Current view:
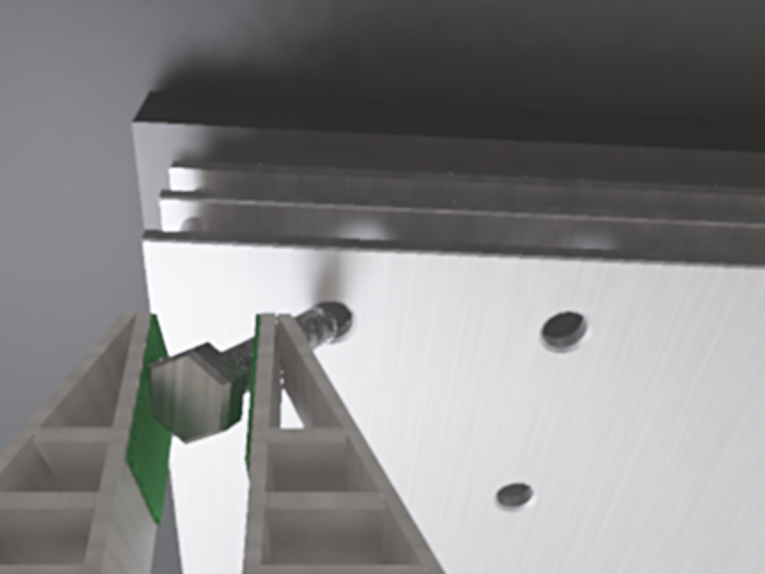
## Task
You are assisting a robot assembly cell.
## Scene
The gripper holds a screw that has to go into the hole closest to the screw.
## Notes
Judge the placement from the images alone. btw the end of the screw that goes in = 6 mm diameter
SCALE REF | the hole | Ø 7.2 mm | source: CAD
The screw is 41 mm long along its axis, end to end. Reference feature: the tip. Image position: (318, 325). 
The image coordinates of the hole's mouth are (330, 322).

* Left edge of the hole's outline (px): (307, 322)
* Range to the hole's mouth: 11.8 cm
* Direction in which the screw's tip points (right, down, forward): [0.32, -0.26, 0.91]
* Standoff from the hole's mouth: 3.5 mm
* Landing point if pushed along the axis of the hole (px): (318, 312)
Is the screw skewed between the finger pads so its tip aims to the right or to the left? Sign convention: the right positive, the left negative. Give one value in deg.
19
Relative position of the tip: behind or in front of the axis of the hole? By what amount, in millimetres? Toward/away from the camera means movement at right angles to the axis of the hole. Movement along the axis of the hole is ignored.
1.8 mm in front
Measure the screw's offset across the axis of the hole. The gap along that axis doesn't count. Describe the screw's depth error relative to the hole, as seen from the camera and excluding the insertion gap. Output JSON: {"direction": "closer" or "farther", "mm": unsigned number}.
{"direction": "closer", "mm": 1.8}
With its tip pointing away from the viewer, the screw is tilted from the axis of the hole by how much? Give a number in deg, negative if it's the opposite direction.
23
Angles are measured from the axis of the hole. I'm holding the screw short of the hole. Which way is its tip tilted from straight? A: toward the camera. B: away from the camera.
B
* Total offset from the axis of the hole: 2.6 mm
